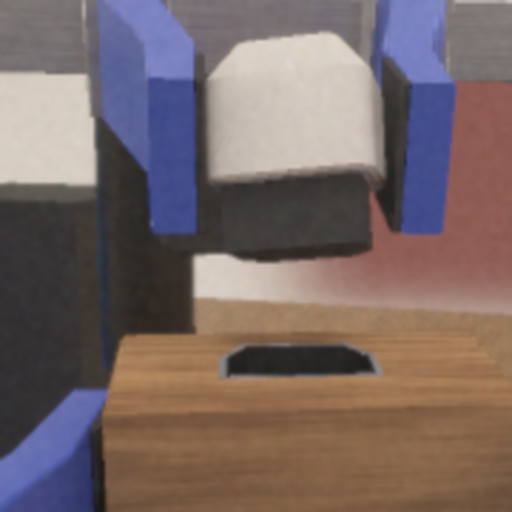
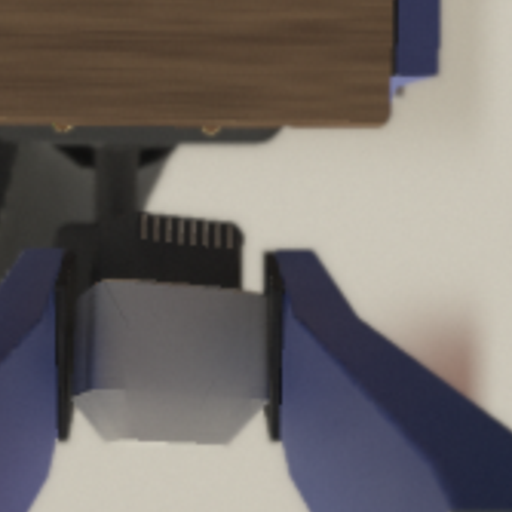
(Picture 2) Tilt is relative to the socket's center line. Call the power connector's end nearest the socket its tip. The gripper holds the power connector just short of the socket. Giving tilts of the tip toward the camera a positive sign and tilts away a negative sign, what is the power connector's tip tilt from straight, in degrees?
-21°

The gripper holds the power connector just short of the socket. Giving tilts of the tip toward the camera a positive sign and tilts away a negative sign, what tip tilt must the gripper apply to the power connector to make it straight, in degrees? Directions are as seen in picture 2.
+21°

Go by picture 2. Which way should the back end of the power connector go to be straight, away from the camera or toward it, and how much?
Away from the camera, 21 degrees.

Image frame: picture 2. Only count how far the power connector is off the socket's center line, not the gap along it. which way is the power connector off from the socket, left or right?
right

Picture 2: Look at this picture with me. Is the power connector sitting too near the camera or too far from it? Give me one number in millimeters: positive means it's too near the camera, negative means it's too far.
+5.2 mm

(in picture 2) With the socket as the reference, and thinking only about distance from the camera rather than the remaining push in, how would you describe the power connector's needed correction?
Further from the camera

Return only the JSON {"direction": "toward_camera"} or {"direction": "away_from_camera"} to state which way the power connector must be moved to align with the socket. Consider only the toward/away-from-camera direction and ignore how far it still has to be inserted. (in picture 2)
{"direction": "away_from_camera"}
